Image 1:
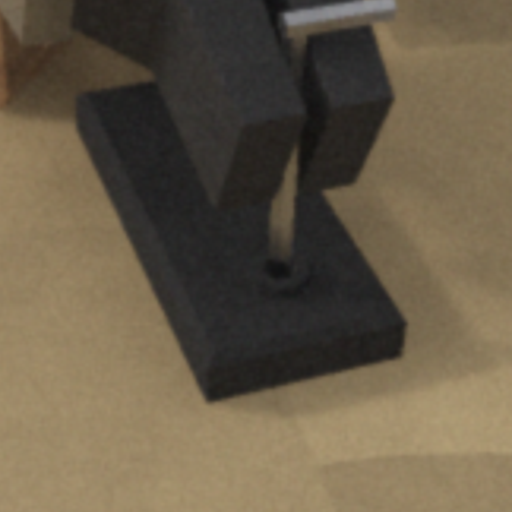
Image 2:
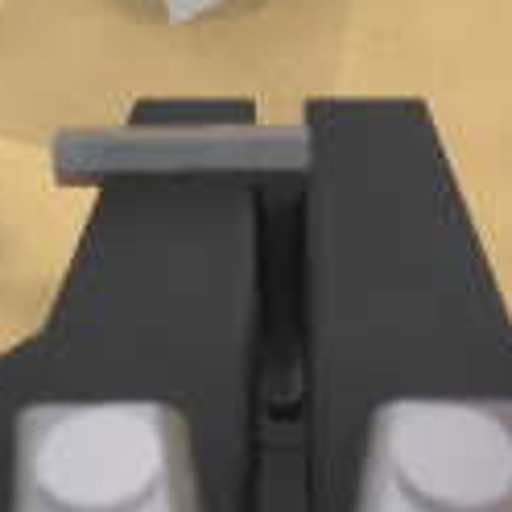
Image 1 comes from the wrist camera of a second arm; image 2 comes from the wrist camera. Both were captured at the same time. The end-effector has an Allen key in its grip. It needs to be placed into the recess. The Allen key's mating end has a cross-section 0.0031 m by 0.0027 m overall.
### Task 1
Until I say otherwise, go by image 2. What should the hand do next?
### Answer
It's lined up and straight, so guide it straight in.
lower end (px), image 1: (280, 253)
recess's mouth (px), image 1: (279, 268)
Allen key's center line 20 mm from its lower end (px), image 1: (289, 121)
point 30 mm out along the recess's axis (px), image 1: (293, 67)
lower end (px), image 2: (283, 389)
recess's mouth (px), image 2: (283, 400)
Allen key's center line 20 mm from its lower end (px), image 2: (281, 272)
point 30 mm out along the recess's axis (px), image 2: (279, 207)
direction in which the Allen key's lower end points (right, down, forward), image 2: [-0.01, 0.50, 0.87]
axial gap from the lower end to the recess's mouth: 2 mm
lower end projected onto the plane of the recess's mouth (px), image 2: (283, 400)
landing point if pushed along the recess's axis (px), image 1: (279, 268)
